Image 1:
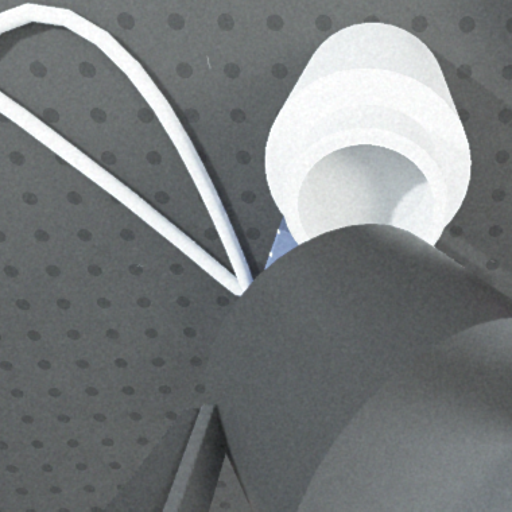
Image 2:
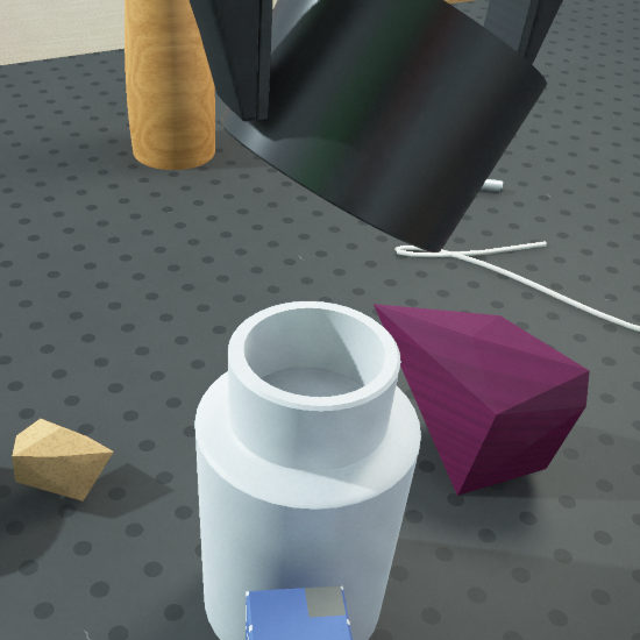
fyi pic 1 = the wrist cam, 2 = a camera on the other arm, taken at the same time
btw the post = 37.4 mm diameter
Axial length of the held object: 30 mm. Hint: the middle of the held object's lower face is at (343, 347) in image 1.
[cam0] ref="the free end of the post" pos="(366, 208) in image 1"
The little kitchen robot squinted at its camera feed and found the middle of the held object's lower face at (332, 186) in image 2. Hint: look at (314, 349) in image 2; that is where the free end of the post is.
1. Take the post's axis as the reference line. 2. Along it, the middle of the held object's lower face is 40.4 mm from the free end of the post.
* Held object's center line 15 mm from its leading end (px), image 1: (392, 404)
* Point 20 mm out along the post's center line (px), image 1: (362, 255)
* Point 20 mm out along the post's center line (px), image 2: (321, 269)
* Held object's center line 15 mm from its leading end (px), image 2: (378, 103)
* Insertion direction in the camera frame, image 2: [-0.03, 0.70, 0.71]
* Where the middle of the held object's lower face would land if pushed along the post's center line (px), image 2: (315, 366)
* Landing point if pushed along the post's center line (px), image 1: (355, 227)
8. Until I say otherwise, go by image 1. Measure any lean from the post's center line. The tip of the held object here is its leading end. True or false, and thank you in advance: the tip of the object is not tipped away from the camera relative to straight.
False
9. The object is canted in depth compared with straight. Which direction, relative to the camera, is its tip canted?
Away from the camera
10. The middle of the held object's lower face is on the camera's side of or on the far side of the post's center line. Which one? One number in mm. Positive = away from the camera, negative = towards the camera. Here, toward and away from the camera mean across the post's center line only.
5.3
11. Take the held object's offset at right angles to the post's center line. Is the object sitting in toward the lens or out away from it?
out
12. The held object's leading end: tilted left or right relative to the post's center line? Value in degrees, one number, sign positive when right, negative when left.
-31
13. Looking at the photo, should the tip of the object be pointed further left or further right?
It should be pointed further right.
